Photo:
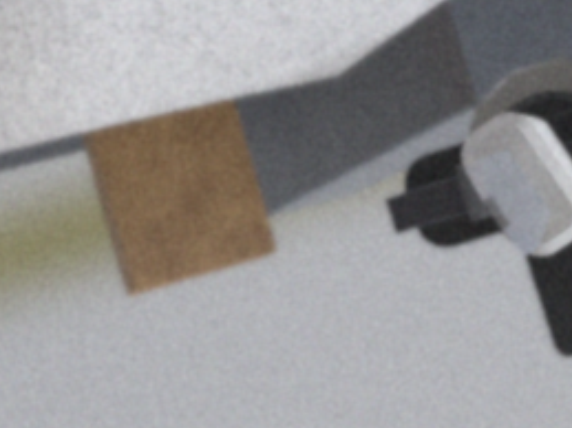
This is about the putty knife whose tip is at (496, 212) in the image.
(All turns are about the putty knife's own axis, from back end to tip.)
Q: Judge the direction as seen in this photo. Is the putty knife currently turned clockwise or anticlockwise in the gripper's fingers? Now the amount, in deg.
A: 18° anticlockwise
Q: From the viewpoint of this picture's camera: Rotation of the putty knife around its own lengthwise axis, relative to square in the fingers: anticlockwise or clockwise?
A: Anticlockwise
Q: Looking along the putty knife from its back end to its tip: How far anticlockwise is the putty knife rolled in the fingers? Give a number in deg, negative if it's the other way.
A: -18
